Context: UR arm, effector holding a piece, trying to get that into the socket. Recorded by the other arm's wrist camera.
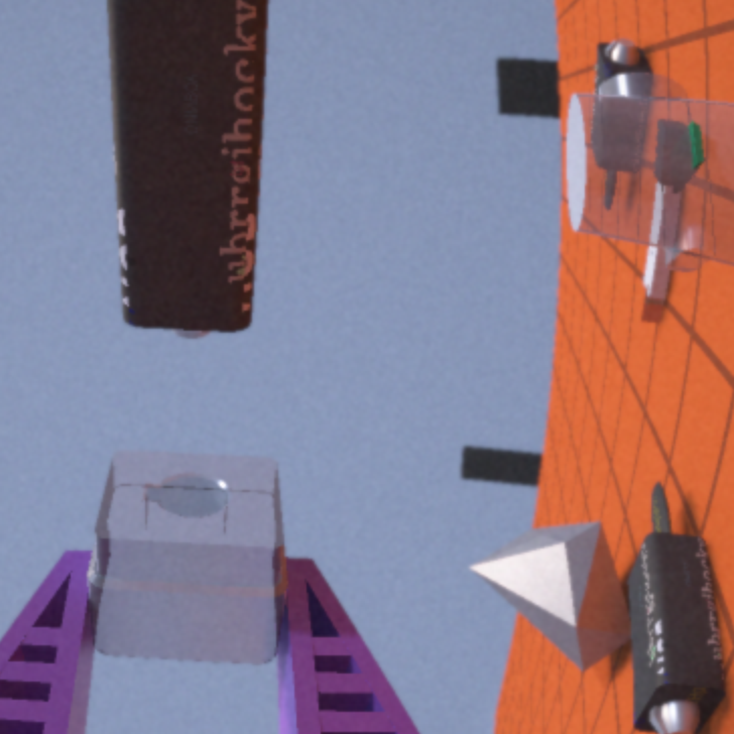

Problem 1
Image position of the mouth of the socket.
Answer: (192, 494)

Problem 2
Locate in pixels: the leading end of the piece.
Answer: (191, 327)

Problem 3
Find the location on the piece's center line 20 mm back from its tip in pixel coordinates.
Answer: (192, 199)

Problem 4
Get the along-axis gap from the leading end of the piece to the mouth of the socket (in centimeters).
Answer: 2.52 cm

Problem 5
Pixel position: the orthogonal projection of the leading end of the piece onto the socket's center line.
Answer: (197, 343)

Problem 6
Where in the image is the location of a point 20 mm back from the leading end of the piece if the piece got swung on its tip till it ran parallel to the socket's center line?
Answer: (195, 192)

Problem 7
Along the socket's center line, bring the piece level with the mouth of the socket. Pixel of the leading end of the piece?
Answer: (187, 474)

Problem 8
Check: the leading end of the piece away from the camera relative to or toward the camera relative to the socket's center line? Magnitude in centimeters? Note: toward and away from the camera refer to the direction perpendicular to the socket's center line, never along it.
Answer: Away, 0.56 cm

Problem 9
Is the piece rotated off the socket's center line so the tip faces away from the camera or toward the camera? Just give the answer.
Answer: Away

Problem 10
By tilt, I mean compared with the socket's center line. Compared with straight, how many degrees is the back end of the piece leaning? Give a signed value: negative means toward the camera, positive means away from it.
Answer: -9.8°

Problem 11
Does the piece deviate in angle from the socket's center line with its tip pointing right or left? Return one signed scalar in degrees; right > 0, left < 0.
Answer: 0.9

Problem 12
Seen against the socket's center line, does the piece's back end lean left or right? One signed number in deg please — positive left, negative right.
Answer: 0.9
